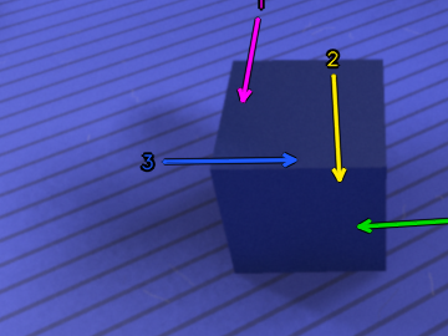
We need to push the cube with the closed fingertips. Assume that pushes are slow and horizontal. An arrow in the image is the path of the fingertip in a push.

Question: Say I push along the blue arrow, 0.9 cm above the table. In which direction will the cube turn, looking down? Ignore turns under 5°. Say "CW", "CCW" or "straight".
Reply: CW
